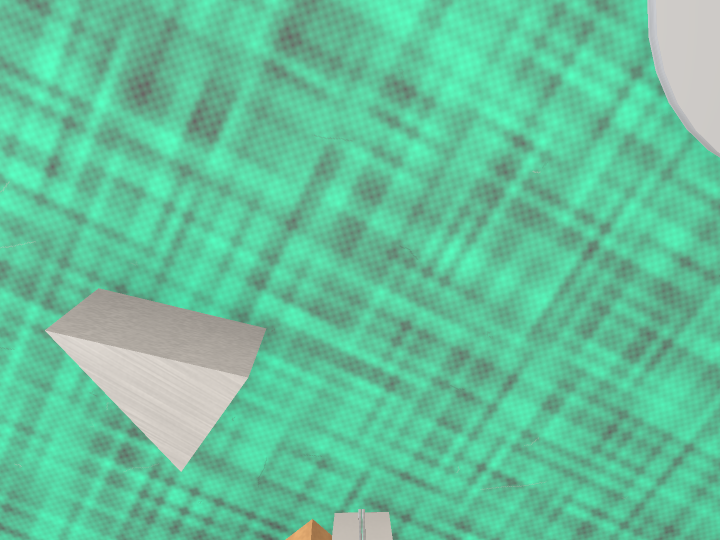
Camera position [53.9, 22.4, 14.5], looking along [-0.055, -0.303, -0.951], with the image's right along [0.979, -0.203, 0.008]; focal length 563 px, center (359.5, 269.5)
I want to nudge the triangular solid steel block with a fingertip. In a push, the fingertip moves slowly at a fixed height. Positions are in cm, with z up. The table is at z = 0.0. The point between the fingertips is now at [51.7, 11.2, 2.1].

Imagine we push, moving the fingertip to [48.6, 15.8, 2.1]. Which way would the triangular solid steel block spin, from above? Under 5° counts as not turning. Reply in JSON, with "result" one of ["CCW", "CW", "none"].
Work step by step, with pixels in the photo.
The push goes from [362, 527] to [202, 405].
In the photo, it goes mostly left.
The center of mass is at [177, 367]. Projected to the push's height, it's at [168, 381].
The push's line passes through the center of mass.
Pushing left, through the center of mass, slides it with almost no turn.
Answer: {"result": "none"}

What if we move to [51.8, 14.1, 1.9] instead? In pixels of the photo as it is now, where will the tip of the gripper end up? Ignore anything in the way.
[341, 433]

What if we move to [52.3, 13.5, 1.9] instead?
[367, 449]
